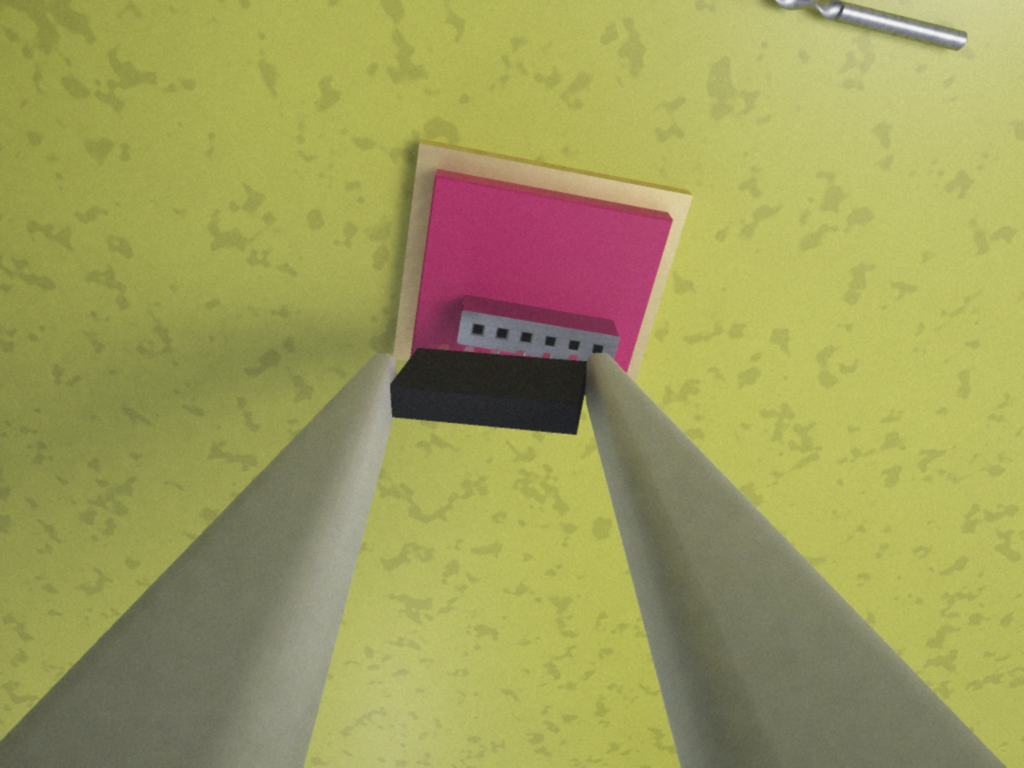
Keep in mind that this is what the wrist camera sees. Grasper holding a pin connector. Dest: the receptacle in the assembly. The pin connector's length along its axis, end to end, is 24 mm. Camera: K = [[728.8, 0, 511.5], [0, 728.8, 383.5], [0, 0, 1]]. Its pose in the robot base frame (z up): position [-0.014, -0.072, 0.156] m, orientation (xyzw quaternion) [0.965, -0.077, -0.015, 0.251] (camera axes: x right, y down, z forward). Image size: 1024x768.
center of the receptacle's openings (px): (538, 340)
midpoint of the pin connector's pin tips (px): (508, 353)
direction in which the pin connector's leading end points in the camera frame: [0.17, -0.43, 0.89]
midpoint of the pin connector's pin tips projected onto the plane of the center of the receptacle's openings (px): (508, 331)
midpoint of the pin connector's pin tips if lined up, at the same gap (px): (540, 362)
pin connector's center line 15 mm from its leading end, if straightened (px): (508, 391)
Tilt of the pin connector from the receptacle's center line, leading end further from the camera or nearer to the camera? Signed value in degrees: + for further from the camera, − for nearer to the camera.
4.1
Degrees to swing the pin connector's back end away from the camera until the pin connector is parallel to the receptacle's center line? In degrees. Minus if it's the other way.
4.1
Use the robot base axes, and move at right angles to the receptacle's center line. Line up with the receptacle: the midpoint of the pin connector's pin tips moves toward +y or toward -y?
-y
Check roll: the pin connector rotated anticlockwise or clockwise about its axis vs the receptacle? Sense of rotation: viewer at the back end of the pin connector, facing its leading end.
anticlockwise
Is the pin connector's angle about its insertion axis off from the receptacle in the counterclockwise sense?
Yes.
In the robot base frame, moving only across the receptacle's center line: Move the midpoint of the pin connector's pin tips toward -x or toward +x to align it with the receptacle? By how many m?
0.0059 m +x
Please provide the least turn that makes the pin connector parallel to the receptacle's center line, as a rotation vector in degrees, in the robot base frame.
[5, 10, 0]
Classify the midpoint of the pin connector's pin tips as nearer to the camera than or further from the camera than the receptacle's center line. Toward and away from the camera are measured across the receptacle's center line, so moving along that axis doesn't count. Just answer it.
nearer
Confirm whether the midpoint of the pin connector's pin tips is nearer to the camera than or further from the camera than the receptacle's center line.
nearer
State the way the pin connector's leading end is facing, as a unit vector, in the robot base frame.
[0.17, -0.09, -0.98]
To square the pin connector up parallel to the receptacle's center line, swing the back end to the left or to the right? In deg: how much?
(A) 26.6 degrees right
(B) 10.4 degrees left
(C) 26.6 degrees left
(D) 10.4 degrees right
D
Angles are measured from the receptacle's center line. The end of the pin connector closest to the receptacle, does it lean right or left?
It leans right.
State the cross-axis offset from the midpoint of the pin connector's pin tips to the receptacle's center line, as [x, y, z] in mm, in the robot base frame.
[5.9, -3.0, 0.0]
